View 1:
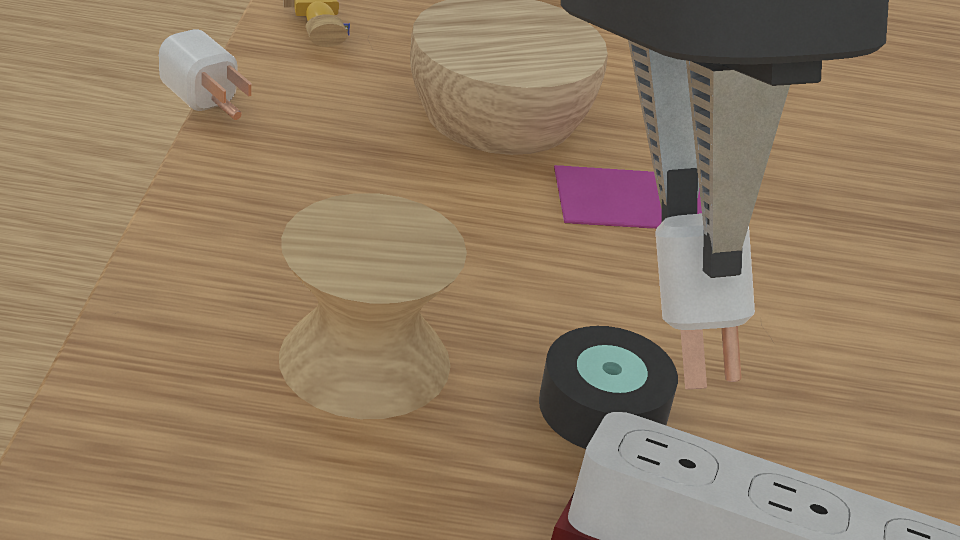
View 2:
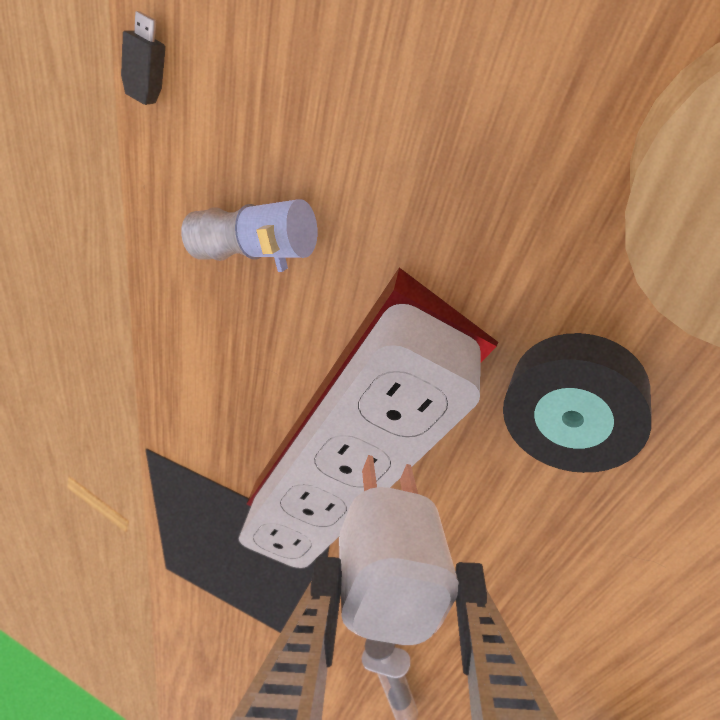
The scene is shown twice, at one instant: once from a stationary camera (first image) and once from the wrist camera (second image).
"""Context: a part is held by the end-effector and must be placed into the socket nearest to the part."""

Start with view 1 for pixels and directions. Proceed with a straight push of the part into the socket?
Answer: Not yet. Tilt the part's back end 20° right and 6° toward the camera, pivoting on its tip. Twist it 10° clockwise, as seen from its back end. Shift the part 6.0 mm left. Then guide it straight in.
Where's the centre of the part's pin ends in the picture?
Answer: (713, 381)
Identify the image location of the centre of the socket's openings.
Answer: (668, 457)
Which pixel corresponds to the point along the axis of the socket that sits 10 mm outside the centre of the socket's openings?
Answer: (677, 428)
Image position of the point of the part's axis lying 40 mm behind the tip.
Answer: (703, 249)
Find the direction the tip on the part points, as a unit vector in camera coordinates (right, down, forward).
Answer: [0.11, 0.98, 0.19]
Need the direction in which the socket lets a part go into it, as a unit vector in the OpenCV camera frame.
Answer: [-0.21, 0.91, 0.36]
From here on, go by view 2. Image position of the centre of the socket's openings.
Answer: (401, 405)
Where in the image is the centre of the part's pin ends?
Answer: (381, 479)
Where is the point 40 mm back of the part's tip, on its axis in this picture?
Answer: (396, 581)
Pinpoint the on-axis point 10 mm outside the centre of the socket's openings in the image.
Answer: (398, 426)
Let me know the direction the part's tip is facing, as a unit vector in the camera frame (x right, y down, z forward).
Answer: [-0.06, -0.42, 0.91]
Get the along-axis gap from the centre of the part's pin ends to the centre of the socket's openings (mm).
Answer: 28.6 mm
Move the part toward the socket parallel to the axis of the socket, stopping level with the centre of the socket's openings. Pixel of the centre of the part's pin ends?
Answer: (393, 415)
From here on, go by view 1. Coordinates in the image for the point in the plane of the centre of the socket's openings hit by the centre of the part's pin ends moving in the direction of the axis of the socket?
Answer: (687, 464)
